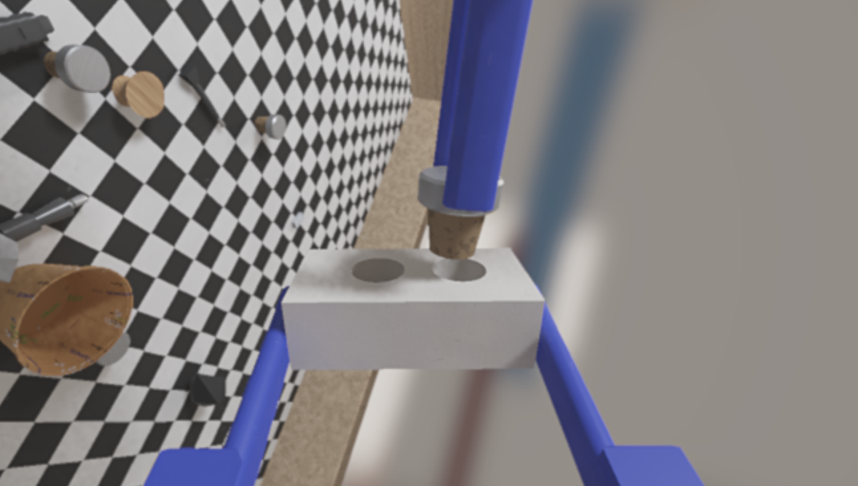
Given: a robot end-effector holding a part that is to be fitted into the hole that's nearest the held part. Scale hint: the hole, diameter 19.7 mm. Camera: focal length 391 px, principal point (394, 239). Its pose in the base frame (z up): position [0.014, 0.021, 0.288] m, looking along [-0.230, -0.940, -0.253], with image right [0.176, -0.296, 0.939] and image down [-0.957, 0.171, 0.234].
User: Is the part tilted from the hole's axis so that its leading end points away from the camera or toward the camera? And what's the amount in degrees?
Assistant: Toward, 1 degree
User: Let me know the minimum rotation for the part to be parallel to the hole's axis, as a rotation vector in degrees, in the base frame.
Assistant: [-1, 3, 1]
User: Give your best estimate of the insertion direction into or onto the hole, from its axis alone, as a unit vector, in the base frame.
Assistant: [-0.97, -0.21, 0.13]
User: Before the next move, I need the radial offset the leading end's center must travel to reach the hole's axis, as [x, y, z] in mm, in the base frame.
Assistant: [1.2, -4.4, 2.3]
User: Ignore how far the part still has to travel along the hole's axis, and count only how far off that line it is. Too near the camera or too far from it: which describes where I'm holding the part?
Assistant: Too near the camera.
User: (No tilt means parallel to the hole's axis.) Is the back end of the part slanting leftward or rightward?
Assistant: It slants rightward.
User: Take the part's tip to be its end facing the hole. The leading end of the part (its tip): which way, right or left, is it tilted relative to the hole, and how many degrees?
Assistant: Left, 4°
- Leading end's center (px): (451, 249)
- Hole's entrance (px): (459, 268)
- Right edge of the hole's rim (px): (486, 270)
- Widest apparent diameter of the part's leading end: 46 px
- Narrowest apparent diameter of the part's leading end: 18 px
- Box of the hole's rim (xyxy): [432, 257, 486, 281]
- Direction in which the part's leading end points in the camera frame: [-0.06, 0.92, 0.38]
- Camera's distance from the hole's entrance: 14.5 cm
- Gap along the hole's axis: 9.2 mm
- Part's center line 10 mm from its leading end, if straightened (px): (453, 222)
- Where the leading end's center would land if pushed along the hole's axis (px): (450, 273)
